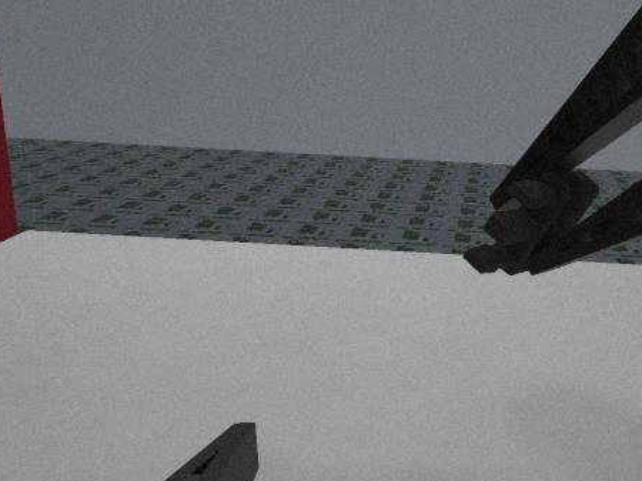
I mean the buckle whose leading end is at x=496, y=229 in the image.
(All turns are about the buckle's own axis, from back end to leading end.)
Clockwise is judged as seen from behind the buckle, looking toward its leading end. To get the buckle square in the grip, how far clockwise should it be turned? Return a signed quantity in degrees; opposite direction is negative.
-20
